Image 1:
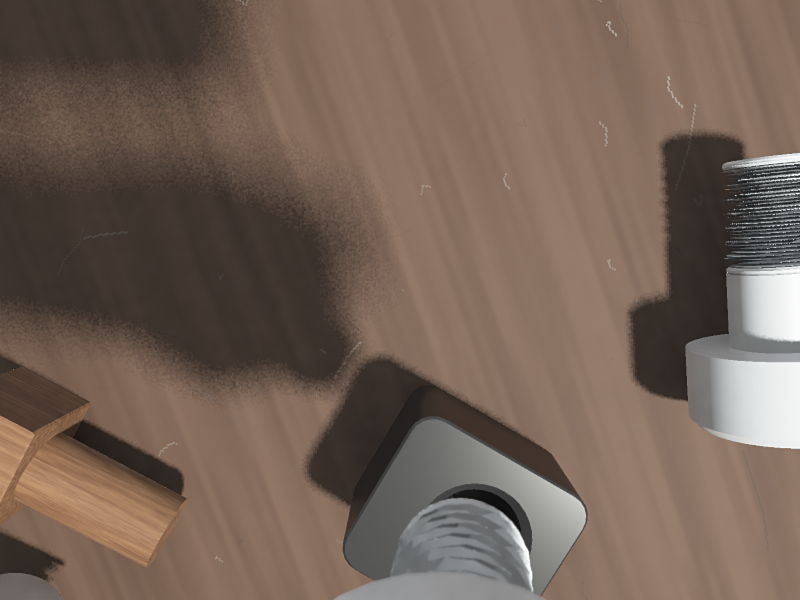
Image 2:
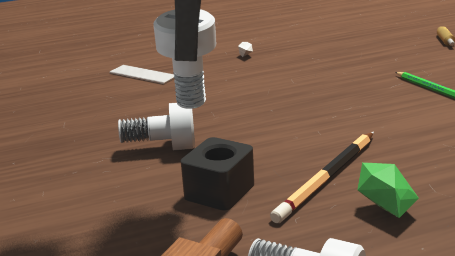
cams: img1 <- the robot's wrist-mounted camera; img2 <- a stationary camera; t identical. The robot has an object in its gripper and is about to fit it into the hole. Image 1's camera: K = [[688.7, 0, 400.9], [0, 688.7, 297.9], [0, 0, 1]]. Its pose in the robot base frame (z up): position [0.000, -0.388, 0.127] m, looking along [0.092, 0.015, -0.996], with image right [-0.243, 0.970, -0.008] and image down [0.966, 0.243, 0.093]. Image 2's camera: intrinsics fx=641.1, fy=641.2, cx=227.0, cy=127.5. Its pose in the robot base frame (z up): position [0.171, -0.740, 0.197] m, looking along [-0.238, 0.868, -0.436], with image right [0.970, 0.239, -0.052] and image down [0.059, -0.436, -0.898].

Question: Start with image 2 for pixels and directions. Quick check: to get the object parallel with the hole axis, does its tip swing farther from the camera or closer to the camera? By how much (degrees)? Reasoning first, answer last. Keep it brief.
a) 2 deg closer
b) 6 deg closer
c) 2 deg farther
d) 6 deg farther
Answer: Tip at [191, 101]
20 mm back along its center line: [188, 75]
If it were straight, that would be at [188, 73]
The difference has a component of 1.2 px closer to the camera
At about 0.55 px/mm, that's 1.2 / 0.55 = 2.2 mm
Its rear end leans asin(2.2 / 20) = 6° that way, so its tip points farther from the camera
Answer: b
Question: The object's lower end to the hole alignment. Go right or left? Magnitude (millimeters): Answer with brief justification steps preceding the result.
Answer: Tip at [191, 101], hole at [219, 152]
Gap along the axis ≈ 41.8 mm
Pushed straight in, it lands at [195, 157]
Its miss has a component of 23.7 px left
Scale that way ≈ 1.44 px/mm
Offset = 23.7 / 1.44 = 16.5 mm
Answer: 16.5 mm right
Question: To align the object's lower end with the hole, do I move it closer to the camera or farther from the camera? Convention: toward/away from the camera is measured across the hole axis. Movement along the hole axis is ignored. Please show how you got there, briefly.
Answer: Image 2: tip at [191, 101], hole at [219, 152]
Image 1: tip at [462, 558], hole at [474, 539]
Let g be the gap along the axis, d the offset away from image 2's camera, and s the offset to the right in image 2
s ≈ -16.5 mm
In image 2 it looks 34.4 mm out along the axis: 0.88 g + 0.47 d + 0.01 s = 34.4
In image 1 it looks -2.3 mm across the axis (right is positive): 0.99 d - 0.16 s = -2.3
Solving: g = 41.9 mm, d = -5.0 mm
Answer: farther
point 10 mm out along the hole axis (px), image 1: [479, 562]
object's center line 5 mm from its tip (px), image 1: [461, 575]
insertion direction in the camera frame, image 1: [0.01, -0.09, 1.00]
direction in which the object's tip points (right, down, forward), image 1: [0.12, -0.10, 0.99]
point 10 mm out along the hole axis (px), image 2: [218, 139]
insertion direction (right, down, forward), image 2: [0.05, 0.90, 0.44]
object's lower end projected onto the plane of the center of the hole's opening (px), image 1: [446, 465]
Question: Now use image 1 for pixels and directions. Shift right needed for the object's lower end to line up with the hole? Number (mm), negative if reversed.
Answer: 2.7
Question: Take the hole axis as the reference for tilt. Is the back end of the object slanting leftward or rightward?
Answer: It slants leftward.
